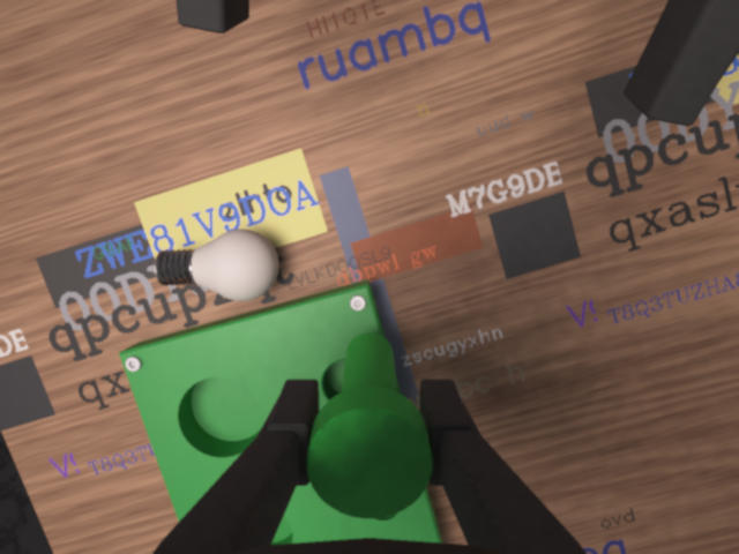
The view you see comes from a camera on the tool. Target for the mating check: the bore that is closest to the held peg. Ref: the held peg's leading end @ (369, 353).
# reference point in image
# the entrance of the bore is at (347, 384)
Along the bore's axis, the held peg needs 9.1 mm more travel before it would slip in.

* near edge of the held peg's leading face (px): (372, 334)
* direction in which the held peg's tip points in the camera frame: [0.00, -0.23, 0.97]
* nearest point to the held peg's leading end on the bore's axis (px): (345, 393)
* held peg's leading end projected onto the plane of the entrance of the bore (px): (369, 346)
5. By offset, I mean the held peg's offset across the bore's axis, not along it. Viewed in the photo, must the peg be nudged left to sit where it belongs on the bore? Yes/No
Yes
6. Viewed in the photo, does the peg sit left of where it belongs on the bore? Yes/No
No
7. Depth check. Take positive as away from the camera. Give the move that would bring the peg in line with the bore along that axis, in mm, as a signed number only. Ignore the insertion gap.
+16.0
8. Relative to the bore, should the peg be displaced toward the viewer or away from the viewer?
Away from the viewer
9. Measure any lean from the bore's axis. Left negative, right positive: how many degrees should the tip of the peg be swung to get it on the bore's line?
1.7°
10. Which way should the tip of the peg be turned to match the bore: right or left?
Right
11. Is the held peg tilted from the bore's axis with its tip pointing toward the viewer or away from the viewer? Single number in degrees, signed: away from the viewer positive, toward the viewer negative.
-5.7
